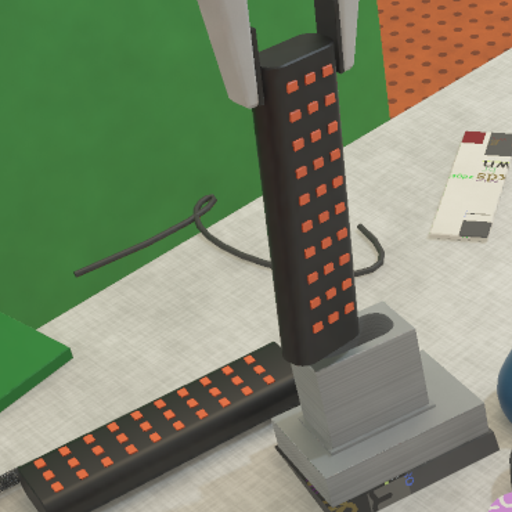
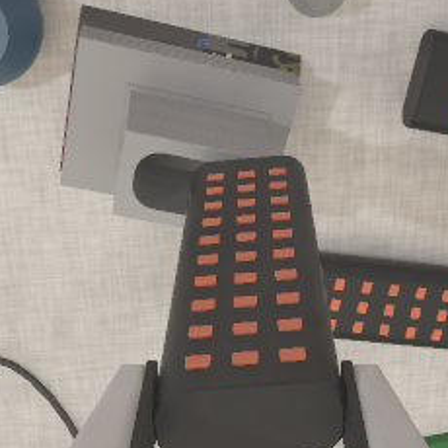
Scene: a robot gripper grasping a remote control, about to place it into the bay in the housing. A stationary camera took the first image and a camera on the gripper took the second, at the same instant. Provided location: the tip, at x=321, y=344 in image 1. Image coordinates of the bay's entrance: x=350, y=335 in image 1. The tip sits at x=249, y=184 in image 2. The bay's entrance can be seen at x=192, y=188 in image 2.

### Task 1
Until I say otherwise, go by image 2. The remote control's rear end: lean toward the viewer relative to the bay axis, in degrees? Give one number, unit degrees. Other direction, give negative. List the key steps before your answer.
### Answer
If it were straight, the remote control would be seen about 24° from end-on
It's seen about 20° from end-on
Its rear end leans 24 - 20 = 4° toward the viewer, so its tip points away from the viewer
Answer: 4

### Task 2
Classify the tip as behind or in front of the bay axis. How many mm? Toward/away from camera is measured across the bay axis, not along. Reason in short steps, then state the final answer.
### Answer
Image 2: tip at x=249, y=184, bay at x=192, y=188
Image 1: tip at x=321, y=344, bay at x=350, y=335
Let g be the gap along the axis, d the offset away from image 2's camera, and s the offset to the right in image 2
s ≈ 18.9 mm
In image 2 it looks -0.5 mm out along the axis: 0.4 g + 0.91 d - 0.07 s = -0.5
In image 1 it looks -1.2 mm out along the axis: 0.84 g + 0.41 d - 0.35 s = -1.2
Solving: g = 7.6 mm, d = -2.5 mm
Answer: 2.5 mm in front

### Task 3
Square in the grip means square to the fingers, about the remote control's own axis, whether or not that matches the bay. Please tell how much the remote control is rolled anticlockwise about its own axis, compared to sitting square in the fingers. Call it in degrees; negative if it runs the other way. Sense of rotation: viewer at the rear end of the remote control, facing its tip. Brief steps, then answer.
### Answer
Across its tip, its midline runs from x=194, y=188 to x=304, y=179
Square in the fingers, that would run from x=194, y=184 to x=304, y=184
So it's rolled about 5° anticlockwise
Answer: 5

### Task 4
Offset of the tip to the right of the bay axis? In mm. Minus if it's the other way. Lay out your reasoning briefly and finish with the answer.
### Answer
Tip at x=249, y=184, bay at x=192, y=188
Gap along the axis ≈ 7.6 mm
Pushed straight in, it lands at x=247, y=175
Its miss has a component of 56.2 px to the right
Scale that way ≈ 2.98 px/mm
Offset = 56.2 / 2.98 = 18.9 mm
Answer: 18.9

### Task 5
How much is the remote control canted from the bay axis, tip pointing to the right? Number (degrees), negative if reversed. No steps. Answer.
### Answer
4

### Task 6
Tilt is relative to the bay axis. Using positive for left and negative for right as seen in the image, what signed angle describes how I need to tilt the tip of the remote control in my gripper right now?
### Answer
4°

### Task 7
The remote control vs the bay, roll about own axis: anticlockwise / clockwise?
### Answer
anticlockwise

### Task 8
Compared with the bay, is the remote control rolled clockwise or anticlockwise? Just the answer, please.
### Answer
anticlockwise

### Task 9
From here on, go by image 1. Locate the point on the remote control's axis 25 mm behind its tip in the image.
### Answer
x=316, y=294

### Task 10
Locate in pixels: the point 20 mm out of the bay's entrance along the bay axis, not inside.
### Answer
x=342, y=297

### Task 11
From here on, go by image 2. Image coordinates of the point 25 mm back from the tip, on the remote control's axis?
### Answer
x=249, y=212

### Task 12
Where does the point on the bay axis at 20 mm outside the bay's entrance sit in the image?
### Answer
x=193, y=213

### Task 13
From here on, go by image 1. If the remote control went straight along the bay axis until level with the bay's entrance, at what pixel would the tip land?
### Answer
x=324, y=358
